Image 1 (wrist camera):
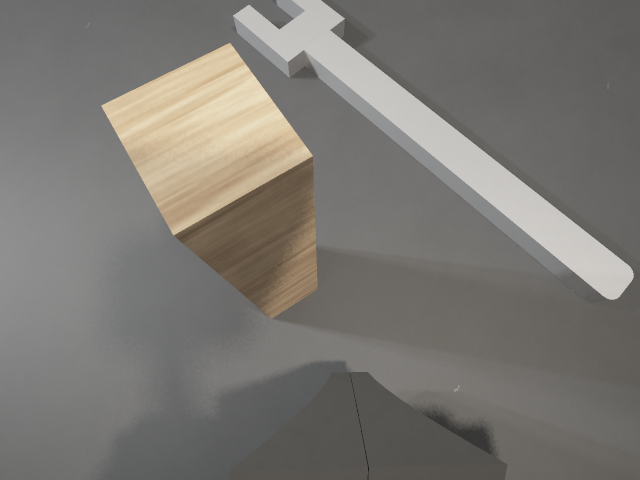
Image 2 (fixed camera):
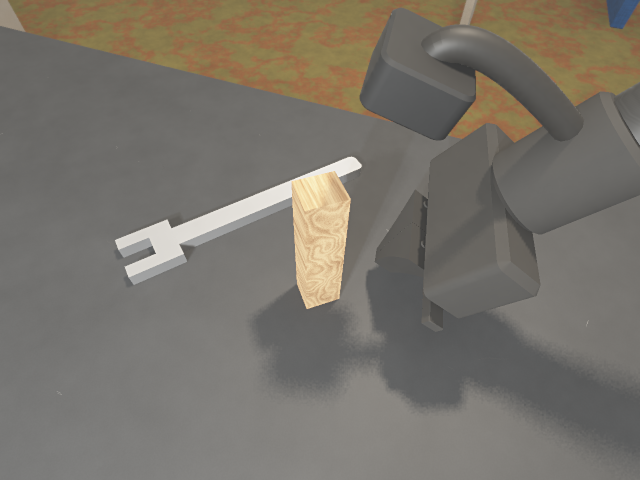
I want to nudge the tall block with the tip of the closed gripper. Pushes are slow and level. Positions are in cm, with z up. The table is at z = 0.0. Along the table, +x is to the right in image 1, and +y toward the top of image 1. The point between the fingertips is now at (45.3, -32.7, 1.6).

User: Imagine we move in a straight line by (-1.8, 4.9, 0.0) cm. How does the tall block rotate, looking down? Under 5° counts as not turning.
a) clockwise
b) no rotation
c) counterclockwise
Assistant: c

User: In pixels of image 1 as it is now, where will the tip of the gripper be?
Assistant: (299, 257)

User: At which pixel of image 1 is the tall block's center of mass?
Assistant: (259, 239)
